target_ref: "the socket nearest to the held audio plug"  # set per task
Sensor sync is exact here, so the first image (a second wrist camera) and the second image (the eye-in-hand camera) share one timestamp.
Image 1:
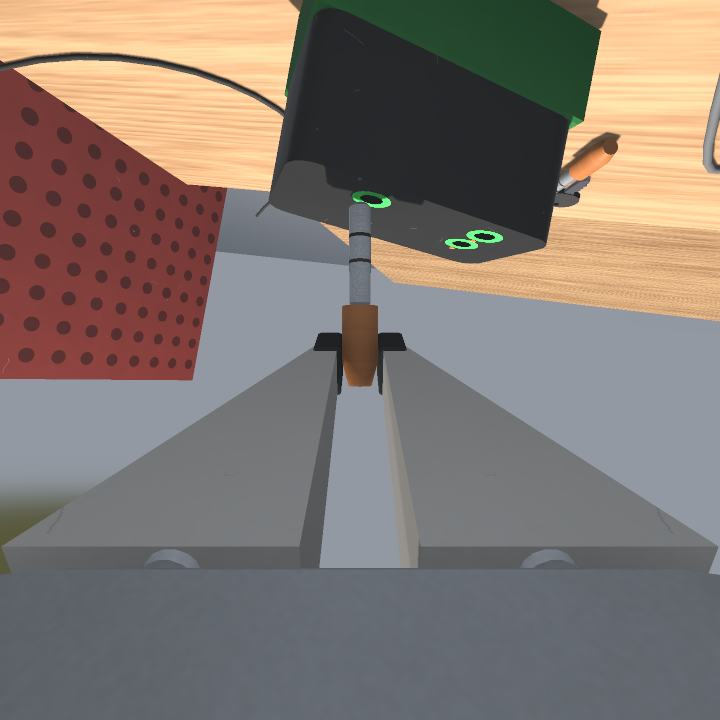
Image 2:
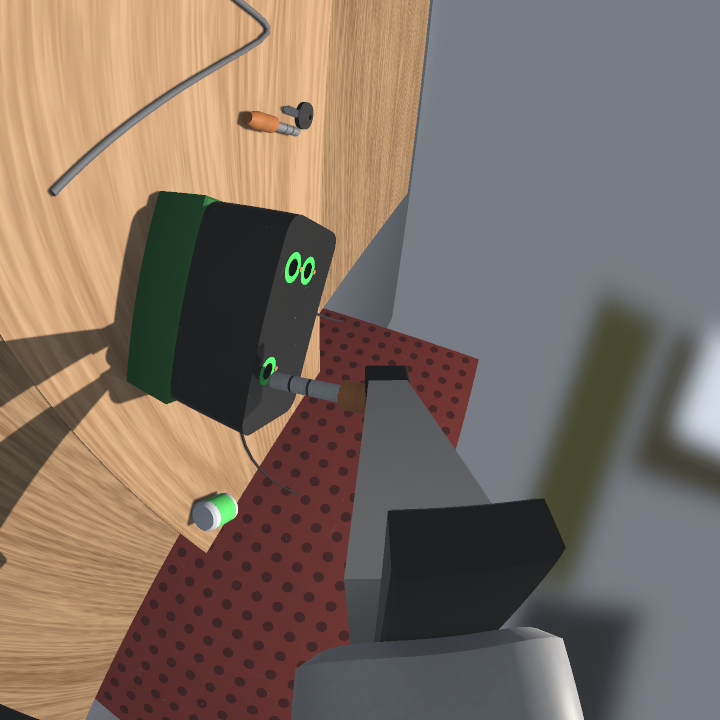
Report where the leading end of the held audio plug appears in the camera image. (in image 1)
[359, 204]

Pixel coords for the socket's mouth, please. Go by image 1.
[371, 199]

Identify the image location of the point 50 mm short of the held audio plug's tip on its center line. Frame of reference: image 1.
[359, 373]

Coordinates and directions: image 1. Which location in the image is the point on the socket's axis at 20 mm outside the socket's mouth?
[359, 266]

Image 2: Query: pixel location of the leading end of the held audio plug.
[271, 379]

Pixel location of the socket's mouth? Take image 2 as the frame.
[267, 371]

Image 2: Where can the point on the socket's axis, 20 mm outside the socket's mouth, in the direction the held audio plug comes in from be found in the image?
[313, 388]

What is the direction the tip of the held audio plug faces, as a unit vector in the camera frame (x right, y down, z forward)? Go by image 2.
[-0.94, -0.16, 0.29]

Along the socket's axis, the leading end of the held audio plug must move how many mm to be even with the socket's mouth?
2.0 mm

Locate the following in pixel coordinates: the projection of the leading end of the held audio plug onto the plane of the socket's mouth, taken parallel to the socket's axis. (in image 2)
[267, 377]

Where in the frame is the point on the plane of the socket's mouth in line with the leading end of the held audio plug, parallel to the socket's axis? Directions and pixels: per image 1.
[361, 197]

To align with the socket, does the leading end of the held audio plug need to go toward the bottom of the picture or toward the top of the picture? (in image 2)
Up

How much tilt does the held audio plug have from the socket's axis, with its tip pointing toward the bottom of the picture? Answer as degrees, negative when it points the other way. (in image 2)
+8

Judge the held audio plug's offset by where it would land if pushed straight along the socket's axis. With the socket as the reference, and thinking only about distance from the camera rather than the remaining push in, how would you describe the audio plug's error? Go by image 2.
Further from the camera than the target

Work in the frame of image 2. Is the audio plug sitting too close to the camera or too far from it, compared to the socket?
Too far

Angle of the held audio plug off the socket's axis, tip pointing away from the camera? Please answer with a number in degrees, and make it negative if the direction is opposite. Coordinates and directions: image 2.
+7

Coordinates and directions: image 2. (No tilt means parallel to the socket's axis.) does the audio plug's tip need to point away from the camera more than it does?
no
